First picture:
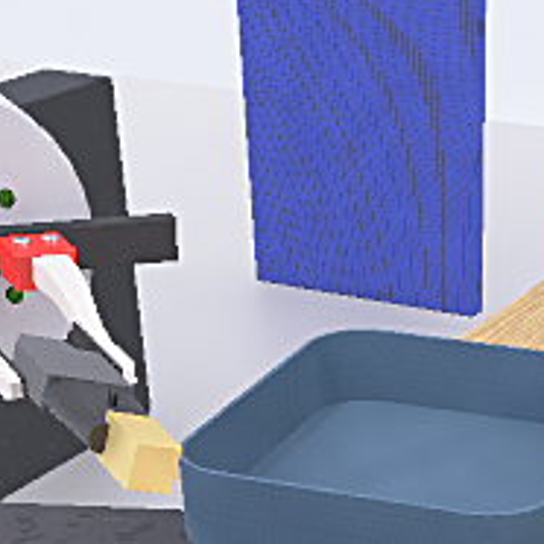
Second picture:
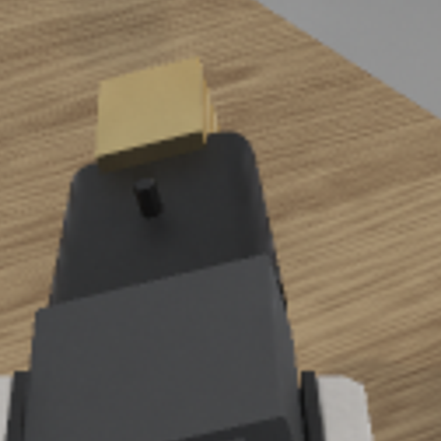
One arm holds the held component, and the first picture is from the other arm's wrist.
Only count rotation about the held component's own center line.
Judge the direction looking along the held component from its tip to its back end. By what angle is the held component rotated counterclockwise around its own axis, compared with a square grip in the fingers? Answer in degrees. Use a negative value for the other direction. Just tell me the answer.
-15
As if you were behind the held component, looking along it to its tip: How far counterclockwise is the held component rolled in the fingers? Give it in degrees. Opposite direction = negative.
+15
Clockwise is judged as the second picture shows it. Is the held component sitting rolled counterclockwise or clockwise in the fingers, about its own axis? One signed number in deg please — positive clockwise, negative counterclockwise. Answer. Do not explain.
-15
